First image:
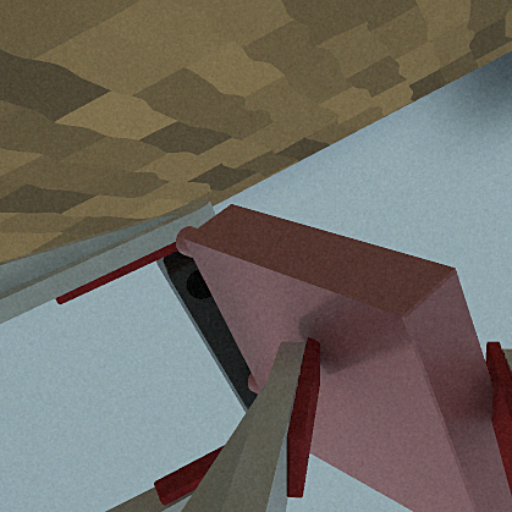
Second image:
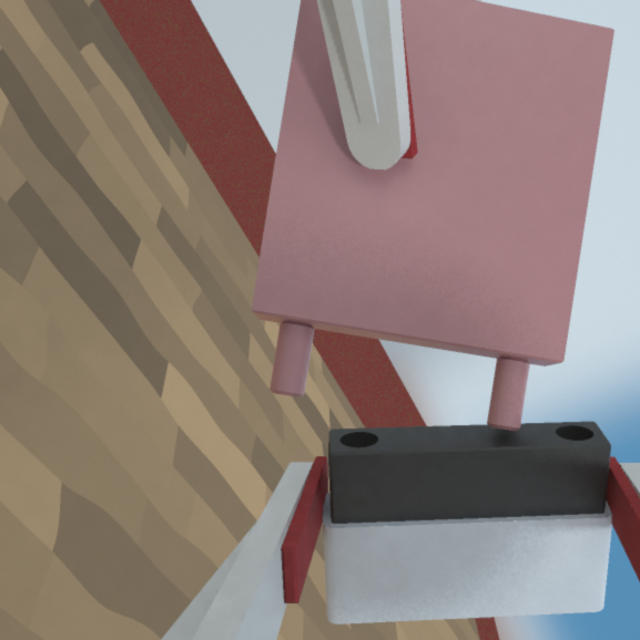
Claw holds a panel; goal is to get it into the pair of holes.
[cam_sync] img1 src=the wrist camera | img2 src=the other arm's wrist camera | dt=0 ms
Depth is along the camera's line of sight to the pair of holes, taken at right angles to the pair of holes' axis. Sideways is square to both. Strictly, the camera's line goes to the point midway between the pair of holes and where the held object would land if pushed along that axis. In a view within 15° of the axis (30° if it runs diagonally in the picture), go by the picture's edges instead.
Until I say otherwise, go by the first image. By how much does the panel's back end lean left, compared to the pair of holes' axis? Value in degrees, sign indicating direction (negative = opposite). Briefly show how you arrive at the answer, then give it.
Tip at (223, 313)
50 mm back along its center line: (378, 381)
If it were straight, that would be at (270, 404)
The difference has a component of 109.6 px right
At about 5.71 px/mm, that's 109.6 / 5.71 = 19.2 mm
Its back end leans asin(19.2 / 50) = 23° that way, so its tip points left
So: -23
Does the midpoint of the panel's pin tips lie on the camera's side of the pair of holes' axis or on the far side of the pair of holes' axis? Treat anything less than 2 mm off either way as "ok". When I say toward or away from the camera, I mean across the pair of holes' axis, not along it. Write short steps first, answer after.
The first image: tip at (223, 313), pair of holes at (243, 355)
The second image: tip at (395, 412), pair of holes at (467, 436)
Let g be the gap along the axis, d the offset away from the first image's camera, and s the offset to the right in the first image
s ≈ 0.4 mm
In the first image it looks -10.2 mm out along the axis: 0.39 g + 0.92 d = -10.2
In the second image it looks 3.9 mm out along the axis: 0.91 g + 0.04 d + 0.41 s = 3.9
Solving: g = 4.7 mm, d = -13.1 mm
So: Camera's side
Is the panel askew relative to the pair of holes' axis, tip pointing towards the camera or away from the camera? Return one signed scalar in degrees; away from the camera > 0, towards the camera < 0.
-10
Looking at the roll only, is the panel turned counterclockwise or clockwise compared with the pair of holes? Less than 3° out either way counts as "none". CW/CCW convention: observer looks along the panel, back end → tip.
none
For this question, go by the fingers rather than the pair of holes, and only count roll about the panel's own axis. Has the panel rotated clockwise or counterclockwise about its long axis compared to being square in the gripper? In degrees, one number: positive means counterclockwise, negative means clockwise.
27
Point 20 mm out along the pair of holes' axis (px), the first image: (260, 388)
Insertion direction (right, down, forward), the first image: [-0.29, -0.29, 0.91]
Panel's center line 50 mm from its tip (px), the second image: (438, 139)
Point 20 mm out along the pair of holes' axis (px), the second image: (470, 330)
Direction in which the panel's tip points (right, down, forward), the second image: [-0.15, 0.99, -0.02]
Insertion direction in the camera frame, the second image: [0.00, 0.93, 0.38]
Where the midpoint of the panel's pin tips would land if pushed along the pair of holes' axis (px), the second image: (396, 436)
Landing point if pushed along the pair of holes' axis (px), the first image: (220, 306)
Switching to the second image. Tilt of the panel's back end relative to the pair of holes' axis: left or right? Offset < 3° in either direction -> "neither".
Right
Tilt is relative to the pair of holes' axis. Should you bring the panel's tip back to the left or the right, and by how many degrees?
The right, 8°
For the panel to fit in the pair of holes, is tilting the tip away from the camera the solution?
Yes
